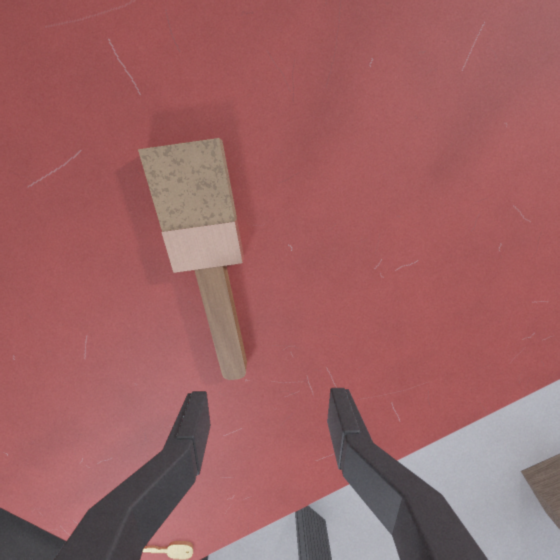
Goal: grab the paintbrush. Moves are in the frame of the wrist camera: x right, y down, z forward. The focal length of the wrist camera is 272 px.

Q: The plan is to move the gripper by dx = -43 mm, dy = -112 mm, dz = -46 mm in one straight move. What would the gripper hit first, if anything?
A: Nothing

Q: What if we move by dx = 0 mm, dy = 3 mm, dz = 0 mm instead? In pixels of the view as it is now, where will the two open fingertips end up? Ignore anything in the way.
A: [209, 414] and [328, 411]

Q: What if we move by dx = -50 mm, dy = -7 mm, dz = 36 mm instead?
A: [145, 370] and [241, 368]

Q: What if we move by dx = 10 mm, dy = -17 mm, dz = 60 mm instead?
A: [244, 346] and [327, 344]
